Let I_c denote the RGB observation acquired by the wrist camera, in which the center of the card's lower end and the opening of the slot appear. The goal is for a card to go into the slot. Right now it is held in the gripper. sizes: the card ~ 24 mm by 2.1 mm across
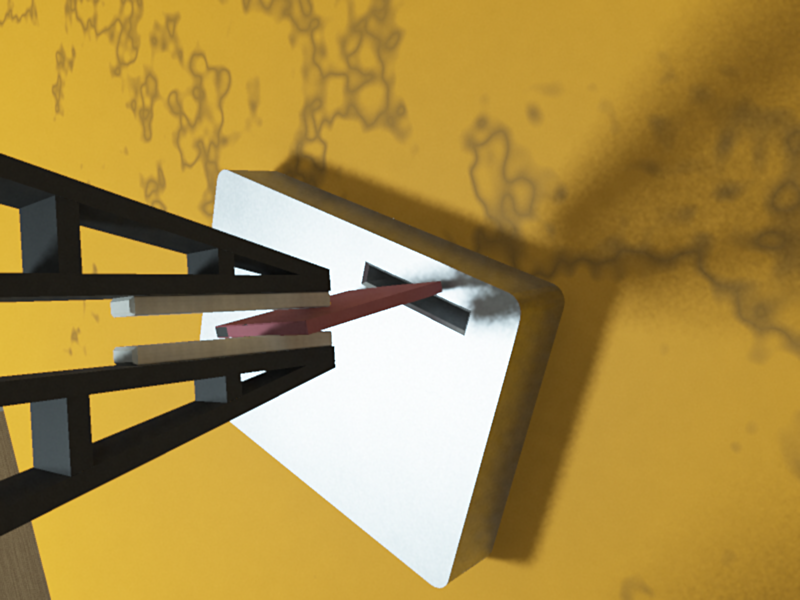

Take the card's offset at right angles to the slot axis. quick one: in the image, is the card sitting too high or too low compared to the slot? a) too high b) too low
a
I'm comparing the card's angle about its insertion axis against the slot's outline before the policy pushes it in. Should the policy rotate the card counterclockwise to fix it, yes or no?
No.
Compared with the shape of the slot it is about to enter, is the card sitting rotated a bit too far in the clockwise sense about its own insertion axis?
No
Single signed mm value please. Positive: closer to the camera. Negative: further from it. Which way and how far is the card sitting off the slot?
-3.5
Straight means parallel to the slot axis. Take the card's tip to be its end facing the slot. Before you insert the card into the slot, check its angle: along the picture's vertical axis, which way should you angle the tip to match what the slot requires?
Down
